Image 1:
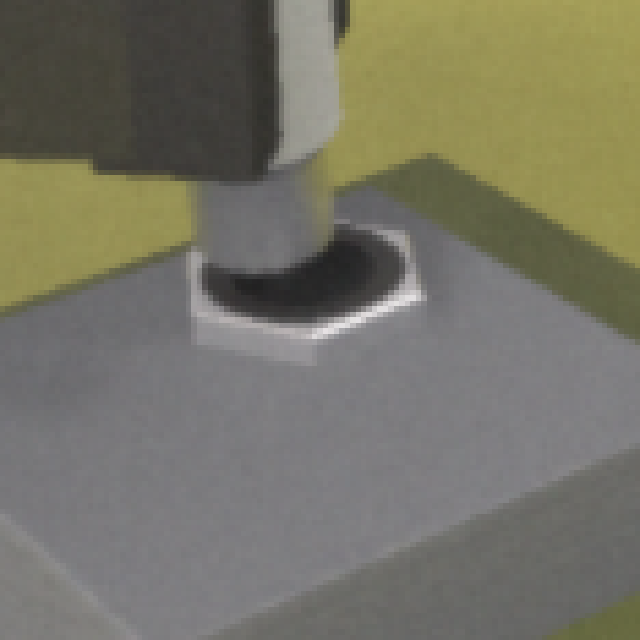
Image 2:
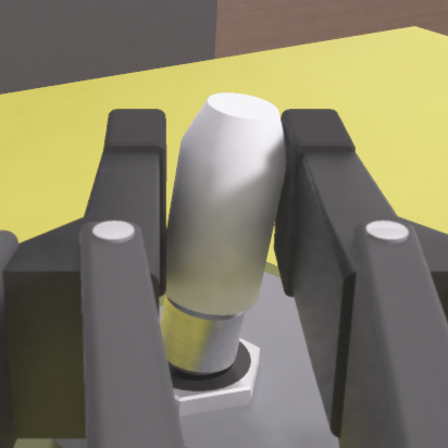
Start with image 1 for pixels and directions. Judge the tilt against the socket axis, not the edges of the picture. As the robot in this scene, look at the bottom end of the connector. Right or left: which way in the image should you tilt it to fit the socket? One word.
left

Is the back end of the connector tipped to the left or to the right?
left

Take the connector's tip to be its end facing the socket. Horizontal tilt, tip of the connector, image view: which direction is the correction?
Left

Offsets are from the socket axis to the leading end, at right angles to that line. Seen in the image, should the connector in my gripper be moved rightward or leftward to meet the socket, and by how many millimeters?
Rightward, 3.3 mm

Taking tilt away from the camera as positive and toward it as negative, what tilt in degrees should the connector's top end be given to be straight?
+6.3°

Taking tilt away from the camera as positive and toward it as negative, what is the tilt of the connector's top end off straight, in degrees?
-6.3°

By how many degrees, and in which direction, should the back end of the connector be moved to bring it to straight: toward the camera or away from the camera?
6.3°, away from the camera

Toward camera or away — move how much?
1.0 mm toward the camera.

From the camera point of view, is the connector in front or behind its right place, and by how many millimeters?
Behind, 1.0 mm

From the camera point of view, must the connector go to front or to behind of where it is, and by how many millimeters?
To front, 1.0 mm
